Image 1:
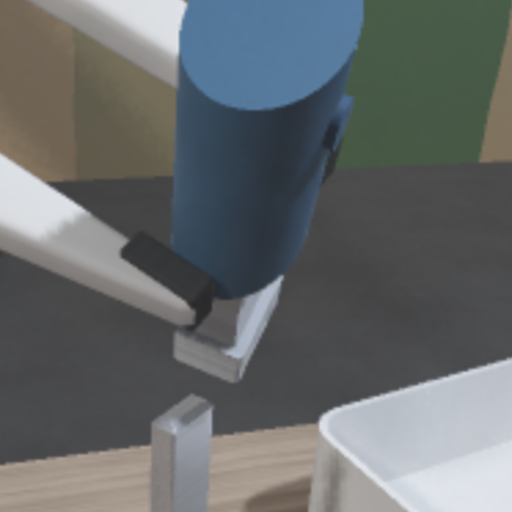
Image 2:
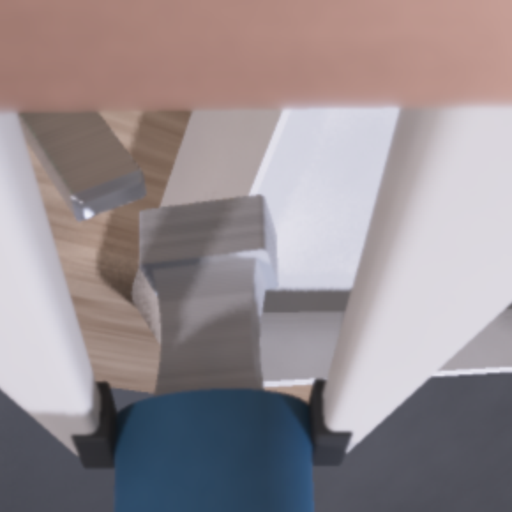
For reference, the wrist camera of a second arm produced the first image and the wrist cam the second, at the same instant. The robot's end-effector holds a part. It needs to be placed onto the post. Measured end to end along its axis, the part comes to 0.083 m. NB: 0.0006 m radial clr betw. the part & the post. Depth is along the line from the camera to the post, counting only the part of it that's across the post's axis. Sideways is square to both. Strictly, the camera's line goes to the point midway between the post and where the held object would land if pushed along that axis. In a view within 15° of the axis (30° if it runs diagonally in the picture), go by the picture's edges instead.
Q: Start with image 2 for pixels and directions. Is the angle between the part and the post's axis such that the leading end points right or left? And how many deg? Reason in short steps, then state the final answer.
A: Leading end at (209,222)
50 mm back along its center line: (212,483)
If it were straight, that would be at (349,403)
The difference has a component of 159.9 px left
At about 6.19 px/mm, that's 159.9 / 6.19 = 25.8 mm
Its back end leans asin(25.8 / 50) = 31° that way, so its leading end points right
Final answer: 31° right
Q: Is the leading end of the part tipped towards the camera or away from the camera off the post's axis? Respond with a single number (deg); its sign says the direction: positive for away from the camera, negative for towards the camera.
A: -10
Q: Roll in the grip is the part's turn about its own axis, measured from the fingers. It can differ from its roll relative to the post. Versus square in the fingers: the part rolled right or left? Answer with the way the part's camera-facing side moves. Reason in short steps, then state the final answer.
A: Across its leading end, its midline runs from (149,229) to (271,214)
Square in the fingers, that would run from (147,222) to (271,221)
So it's rolled about 12° left
Final answer: left
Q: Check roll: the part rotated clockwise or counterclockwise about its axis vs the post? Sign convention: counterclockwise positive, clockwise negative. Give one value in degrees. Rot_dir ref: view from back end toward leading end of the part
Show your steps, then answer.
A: Across its leading end, its midline runs from (149,229) to (271,214)
Matched to the post, that would run from (147,222) to (271,221)
So it's rolled about 12° counterclockwise
Final answer: 12
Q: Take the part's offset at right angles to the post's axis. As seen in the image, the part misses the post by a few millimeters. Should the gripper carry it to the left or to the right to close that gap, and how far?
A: To the left, 12.2 mm
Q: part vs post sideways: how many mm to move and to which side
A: 12.2 mm, left
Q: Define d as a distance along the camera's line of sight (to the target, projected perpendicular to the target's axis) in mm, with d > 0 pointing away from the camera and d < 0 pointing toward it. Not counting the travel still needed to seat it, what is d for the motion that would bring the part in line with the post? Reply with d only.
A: -6.1
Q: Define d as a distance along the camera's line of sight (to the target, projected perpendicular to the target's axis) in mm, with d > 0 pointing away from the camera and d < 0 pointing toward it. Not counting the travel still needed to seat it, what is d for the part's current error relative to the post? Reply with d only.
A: 6.1
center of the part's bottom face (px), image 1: (226,329)
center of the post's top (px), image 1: (182,407)
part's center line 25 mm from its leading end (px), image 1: (236,263)
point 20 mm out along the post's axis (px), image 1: (185,324)
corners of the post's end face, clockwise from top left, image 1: (157,417), (191,392), (207,399), (173,424)
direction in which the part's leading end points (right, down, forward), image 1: [-0.07, 0.44, 0.89]
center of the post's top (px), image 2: (112,200)
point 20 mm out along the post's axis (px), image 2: (155,262)
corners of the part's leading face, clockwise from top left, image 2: (138,209), (264,192), (277,234), (160,248)
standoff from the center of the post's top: 13.8 mm
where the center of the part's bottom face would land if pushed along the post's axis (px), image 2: (178,181)
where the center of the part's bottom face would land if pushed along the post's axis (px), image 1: (222,384)
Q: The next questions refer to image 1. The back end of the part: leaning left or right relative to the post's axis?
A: right
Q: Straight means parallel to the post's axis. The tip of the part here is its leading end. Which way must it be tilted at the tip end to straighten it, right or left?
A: right
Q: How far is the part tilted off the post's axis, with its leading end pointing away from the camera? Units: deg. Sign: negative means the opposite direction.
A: 32
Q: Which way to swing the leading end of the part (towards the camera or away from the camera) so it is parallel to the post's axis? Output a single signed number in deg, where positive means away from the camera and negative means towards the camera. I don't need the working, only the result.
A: -32
